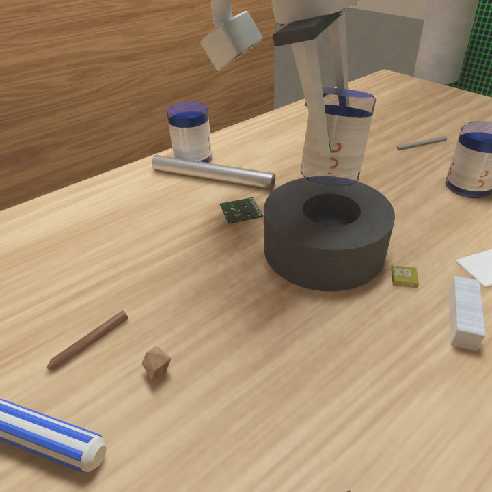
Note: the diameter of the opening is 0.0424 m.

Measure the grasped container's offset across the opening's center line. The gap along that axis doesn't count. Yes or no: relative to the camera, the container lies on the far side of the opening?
Yes
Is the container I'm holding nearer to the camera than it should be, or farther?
It's farther than it should be.
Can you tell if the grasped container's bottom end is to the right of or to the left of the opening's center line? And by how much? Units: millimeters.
4.4 mm left
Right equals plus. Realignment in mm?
4.4 mm
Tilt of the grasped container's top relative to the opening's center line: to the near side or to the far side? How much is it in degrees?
13 deg to the far side
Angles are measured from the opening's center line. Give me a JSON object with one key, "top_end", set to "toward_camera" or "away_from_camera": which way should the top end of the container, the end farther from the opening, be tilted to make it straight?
{"top_end": "toward_camera"}
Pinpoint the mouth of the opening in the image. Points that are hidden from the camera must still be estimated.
x=331, y=209
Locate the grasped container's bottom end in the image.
x=328, y=177
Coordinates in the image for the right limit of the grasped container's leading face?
x=355, y=181
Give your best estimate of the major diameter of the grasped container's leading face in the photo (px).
53
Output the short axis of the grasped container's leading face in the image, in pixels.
16
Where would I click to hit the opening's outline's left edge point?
x=302, y=206
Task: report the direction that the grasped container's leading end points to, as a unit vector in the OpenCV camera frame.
[-0.08, 0.88, 0.47]
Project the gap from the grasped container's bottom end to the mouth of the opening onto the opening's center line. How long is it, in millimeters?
24.8 mm
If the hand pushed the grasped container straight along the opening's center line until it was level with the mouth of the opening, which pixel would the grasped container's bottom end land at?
x=325, y=206
